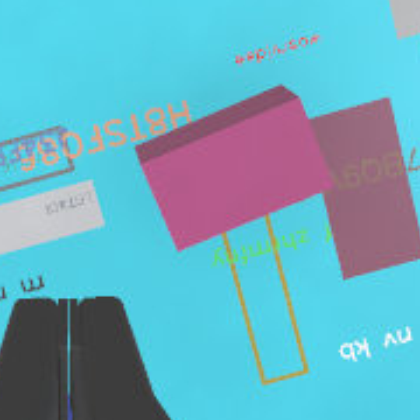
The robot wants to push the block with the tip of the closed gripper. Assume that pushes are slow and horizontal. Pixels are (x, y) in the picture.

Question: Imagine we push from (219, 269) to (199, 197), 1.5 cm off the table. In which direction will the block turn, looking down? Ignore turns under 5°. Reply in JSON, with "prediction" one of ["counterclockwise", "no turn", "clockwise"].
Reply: {"prediction": "clockwise"}
